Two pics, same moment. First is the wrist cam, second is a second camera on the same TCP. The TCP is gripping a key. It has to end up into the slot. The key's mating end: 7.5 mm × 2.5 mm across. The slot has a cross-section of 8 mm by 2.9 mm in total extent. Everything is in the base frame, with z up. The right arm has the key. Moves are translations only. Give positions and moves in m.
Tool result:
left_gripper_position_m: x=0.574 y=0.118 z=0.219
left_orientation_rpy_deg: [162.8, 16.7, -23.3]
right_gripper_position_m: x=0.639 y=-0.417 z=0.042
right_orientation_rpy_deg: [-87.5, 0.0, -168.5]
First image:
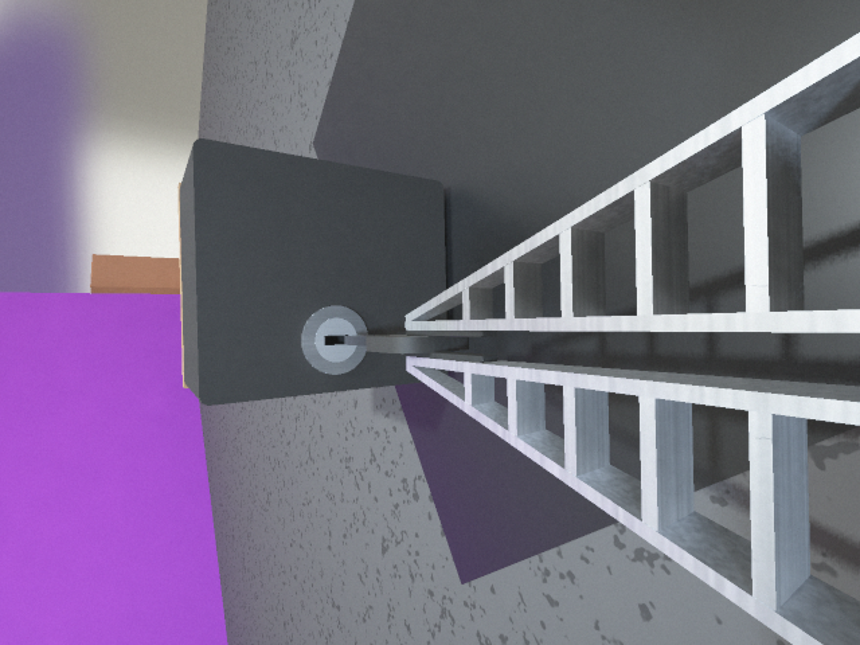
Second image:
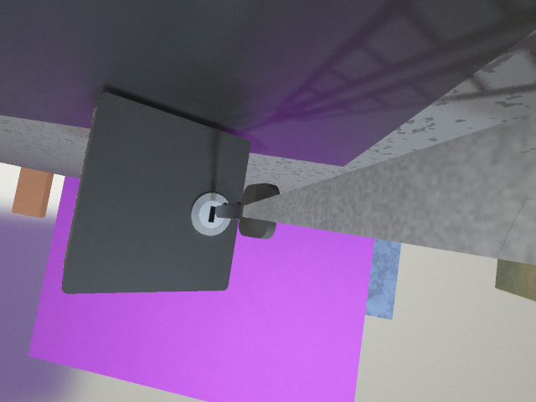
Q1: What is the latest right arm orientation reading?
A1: [-87.5, 0.0, -168.5]
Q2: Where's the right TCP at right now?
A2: x=0.639 y=-0.417 z=0.042
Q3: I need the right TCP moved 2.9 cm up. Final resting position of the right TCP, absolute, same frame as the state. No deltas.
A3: x=0.639 y=-0.417 z=0.071
